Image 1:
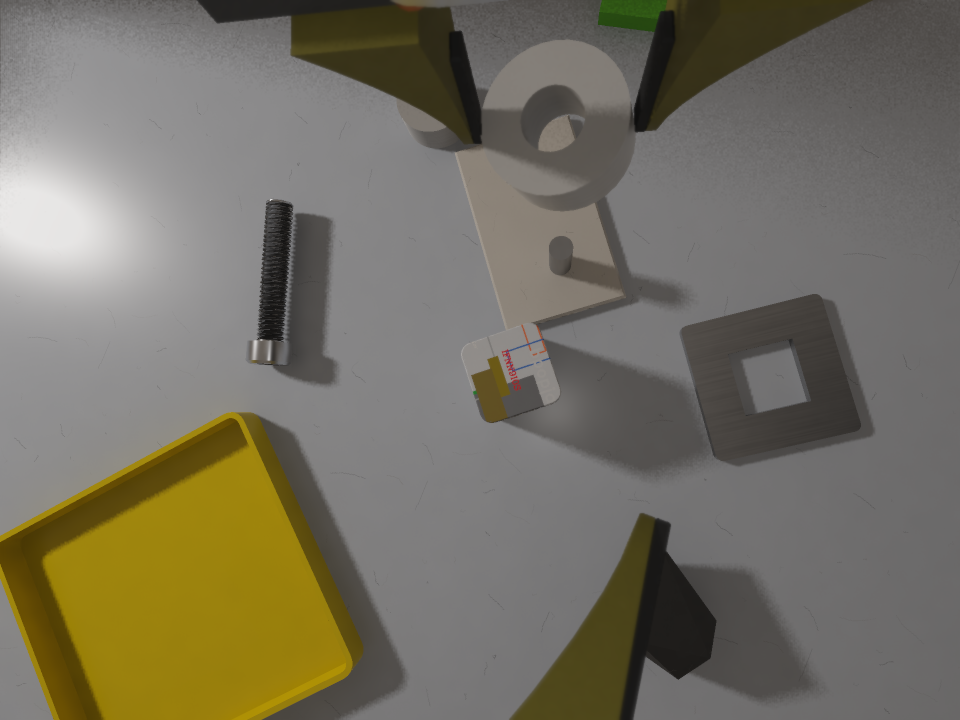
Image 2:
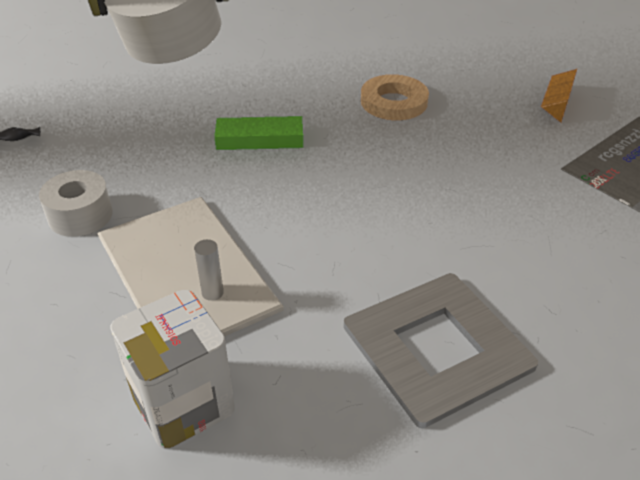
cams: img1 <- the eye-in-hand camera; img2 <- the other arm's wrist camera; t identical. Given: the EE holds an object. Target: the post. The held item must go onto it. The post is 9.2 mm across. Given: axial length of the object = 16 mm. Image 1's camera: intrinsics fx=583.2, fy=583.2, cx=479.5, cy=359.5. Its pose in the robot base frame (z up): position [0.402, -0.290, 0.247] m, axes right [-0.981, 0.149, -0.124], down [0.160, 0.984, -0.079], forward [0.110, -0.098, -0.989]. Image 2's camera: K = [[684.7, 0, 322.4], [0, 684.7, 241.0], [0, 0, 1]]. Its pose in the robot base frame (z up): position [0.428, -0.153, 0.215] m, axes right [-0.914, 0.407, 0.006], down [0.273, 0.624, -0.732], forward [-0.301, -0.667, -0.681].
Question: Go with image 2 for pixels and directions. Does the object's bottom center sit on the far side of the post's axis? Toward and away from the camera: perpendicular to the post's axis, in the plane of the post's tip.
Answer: no
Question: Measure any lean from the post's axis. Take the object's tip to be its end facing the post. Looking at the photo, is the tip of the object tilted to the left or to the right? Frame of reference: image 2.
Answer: To the right.
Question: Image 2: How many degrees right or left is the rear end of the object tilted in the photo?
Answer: 11° left.
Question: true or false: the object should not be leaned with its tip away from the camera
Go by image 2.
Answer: true
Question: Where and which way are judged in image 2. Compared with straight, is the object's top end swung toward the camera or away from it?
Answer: The top end is swung toward the camera.
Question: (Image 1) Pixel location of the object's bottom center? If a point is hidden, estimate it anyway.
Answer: [566, 143]
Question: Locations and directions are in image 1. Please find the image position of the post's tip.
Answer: [561, 247]
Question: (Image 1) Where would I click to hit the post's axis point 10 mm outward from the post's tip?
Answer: [561, 240]
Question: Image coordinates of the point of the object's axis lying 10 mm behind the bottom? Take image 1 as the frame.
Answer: [558, 128]
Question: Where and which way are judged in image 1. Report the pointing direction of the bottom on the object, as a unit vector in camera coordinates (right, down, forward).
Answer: [0.31, -0.04, 0.95]
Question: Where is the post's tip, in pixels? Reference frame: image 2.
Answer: [205, 247]
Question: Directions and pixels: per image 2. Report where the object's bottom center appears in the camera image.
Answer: [173, 32]
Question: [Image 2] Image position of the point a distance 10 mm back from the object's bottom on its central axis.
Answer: [162, 3]
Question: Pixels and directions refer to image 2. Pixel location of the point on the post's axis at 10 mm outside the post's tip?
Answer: [202, 228]
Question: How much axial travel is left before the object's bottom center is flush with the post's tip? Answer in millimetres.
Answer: 90 mm
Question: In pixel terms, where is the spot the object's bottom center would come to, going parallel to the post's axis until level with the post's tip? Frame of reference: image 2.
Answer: [206, 249]
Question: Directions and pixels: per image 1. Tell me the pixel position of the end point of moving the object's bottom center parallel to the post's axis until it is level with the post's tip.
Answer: [561, 250]
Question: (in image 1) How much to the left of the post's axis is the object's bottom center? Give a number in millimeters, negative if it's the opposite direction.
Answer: 0
